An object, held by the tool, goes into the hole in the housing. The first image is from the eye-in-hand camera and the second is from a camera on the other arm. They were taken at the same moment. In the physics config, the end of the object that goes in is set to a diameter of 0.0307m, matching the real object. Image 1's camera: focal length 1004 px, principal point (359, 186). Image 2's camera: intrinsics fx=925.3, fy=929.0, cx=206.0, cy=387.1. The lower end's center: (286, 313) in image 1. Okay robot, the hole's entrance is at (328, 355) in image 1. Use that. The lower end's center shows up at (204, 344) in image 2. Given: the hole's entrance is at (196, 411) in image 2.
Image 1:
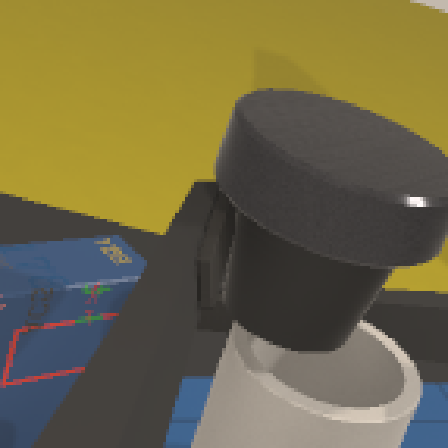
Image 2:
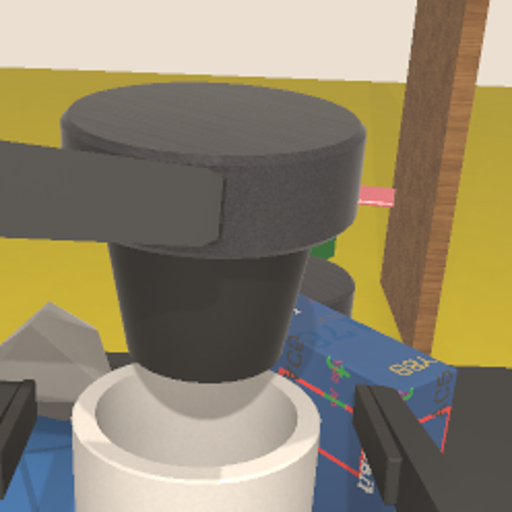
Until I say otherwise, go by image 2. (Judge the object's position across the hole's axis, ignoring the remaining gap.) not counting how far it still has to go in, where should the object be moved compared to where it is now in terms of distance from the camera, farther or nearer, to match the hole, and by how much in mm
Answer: nearer, 10 mm
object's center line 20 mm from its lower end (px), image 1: (322, 221)
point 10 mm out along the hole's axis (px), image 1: (345, 312)
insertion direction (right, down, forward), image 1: [-0.33, 0.88, 0.36]
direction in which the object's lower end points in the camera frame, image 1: [-0.35, 0.87, 0.35]
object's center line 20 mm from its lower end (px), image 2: (209, 225)
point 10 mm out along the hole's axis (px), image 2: (198, 352)
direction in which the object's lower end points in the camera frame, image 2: [-0.04, 0.87, 0.50]
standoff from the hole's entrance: 6 mm
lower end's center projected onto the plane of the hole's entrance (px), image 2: (203, 379)
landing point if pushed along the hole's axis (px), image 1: (276, 341)
